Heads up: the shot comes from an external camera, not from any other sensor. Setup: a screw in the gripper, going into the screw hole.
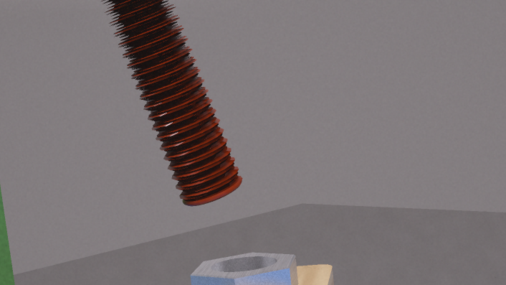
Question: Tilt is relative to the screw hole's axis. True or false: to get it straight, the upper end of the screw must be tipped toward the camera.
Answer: False
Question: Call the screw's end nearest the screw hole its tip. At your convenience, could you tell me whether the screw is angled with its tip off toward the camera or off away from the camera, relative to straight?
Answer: Away
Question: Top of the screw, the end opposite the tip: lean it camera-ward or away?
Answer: Away
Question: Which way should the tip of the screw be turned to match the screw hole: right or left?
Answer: Left
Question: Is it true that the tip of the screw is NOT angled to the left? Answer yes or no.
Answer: yes
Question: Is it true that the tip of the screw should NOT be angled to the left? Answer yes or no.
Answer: no
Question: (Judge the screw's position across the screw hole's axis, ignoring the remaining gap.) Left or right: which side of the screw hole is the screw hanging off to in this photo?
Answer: left
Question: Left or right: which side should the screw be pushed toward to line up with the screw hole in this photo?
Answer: right
